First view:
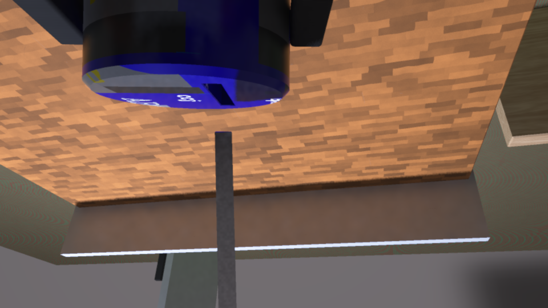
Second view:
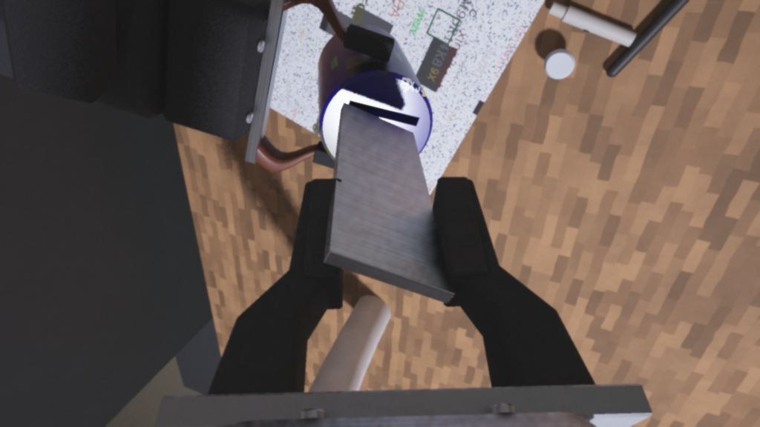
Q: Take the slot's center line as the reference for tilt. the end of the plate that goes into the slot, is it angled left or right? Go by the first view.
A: left

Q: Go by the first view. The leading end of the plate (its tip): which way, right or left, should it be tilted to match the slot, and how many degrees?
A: Right, 2.0°

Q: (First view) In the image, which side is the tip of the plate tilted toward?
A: Left

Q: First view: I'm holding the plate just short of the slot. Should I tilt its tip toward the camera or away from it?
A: Toward the camera.

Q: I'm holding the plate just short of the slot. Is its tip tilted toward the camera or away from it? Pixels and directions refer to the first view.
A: Away from the camera.

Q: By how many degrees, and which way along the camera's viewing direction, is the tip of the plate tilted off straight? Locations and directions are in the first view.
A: 6.2° away from the camera

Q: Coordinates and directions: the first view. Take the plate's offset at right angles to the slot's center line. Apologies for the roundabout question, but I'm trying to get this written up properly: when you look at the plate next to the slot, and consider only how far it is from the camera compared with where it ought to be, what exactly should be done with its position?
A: Move it farther from the camera

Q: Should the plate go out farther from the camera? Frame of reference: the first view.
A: Yes

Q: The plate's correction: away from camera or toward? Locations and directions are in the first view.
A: Away from the camera.
